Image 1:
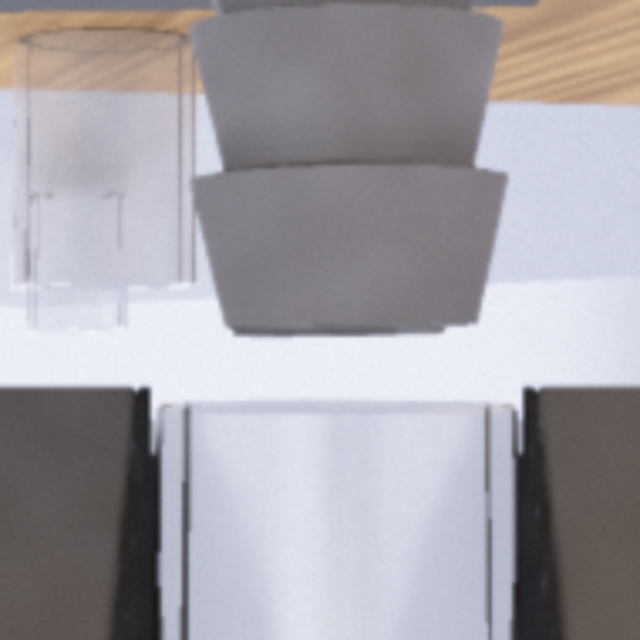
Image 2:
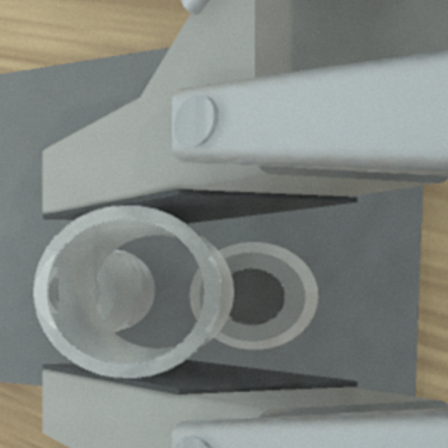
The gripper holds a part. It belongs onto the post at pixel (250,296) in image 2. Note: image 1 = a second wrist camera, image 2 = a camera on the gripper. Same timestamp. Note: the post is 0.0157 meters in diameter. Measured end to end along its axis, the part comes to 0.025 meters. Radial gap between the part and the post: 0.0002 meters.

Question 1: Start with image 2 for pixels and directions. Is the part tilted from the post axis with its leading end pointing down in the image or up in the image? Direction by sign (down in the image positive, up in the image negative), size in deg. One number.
0.8
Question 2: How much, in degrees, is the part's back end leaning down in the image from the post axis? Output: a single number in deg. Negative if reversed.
-0.8
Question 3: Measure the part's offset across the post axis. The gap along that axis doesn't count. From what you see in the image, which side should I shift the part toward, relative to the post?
The right
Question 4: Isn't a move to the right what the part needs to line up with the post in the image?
Yes
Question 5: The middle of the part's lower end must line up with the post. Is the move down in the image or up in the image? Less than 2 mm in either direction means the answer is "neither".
neither
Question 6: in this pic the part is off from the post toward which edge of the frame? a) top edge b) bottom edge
a
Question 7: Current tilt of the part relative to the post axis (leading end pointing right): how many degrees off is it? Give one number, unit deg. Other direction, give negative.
0.8
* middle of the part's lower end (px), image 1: (336, 403)
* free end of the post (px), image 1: (351, 326)
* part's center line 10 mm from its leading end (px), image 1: (336, 602)
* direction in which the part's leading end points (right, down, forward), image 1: [0.00, -0.98, 0.21]
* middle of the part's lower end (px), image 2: (154, 291)
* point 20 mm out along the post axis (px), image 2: (247, 300)
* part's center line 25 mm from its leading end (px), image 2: (121, 291)
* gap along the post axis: 3.7 mm
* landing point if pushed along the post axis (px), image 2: (158, 291)
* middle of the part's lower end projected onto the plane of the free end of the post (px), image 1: (335, 331)
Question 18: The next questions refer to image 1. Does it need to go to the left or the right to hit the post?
right
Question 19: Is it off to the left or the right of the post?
left
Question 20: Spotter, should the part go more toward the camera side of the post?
Yes
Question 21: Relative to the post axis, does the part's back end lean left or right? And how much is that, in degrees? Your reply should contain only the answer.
left, 0.9°
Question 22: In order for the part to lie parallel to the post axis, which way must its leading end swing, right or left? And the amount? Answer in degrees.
left, 0.9°
